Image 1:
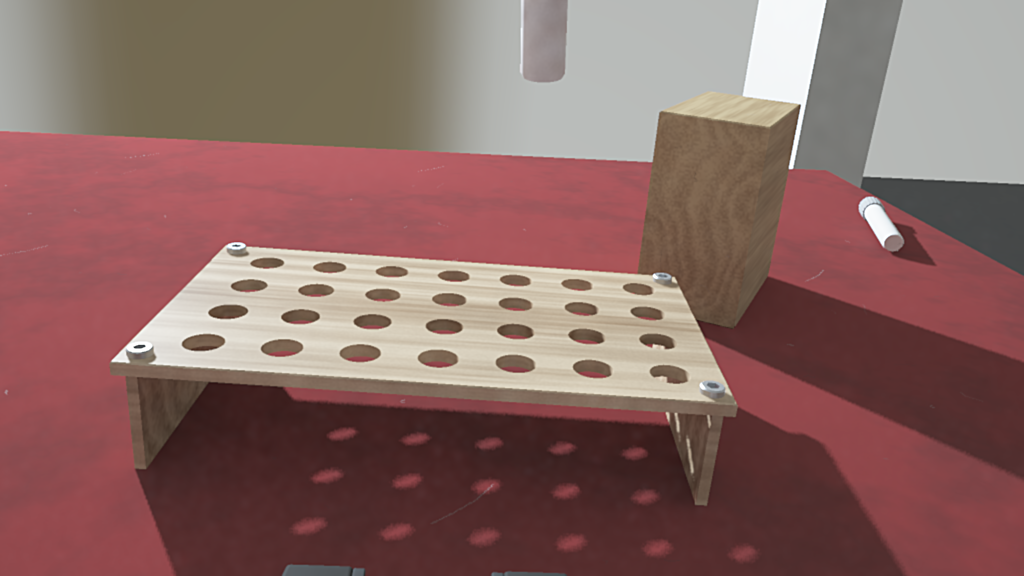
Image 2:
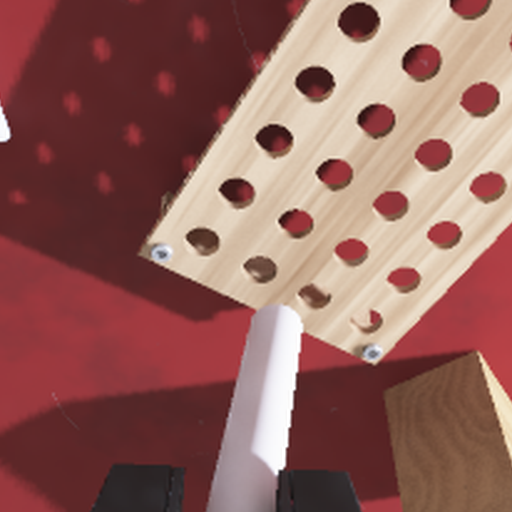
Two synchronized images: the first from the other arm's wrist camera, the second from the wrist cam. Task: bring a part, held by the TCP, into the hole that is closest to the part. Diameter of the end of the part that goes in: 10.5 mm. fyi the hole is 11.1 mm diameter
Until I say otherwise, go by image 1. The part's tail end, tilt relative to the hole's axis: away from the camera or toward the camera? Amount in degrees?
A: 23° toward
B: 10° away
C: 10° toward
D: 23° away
C

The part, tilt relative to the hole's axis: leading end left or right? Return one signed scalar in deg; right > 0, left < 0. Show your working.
Leading end at (542, 76)
10 mm back along its center line: (543, 33)
If it were straight, that would be at (546, 32)
The difference has a component of 2.4 px left
At about 4.32 px/mm, that's 2.4 / 4.32 = 0.6 mm
Its tail end leans asin(0.6 / 10) = 3° that way, so its leading end points right
Final answer: +3

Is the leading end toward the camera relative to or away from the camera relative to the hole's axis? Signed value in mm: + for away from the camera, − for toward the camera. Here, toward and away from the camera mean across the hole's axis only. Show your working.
Image 1: leading end at (542, 76), hole at (515, 363)
Image 2: leading end at (276, 323), hole at (274, 141)
Let g be the gap along the axis, d the offset away from image 1's camera, and s the offset to the right in image 1
s ≈ 0.7 mm
In image 1 it looks 68.1 mm out along the axis: 0.9 g + 0.45 d = 68.1
In image 2 it looks 0.2 mm across the axis (right is positive): 0.82 d - 0.57 s = 0.2
Solving: g = 75.3 mm, d = 0.7 mm
Final answer: +0.7
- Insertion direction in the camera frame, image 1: [-0.07, 0.93, 0.36]
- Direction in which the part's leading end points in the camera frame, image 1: [-0.01, 0.86, 0.52]
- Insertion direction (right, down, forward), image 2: [-0.04, -0.55, 0.83]
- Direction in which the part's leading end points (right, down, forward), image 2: [0.07, -0.42, 0.90]
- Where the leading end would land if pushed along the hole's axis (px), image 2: (274, 144)
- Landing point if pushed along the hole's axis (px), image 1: (518, 362)
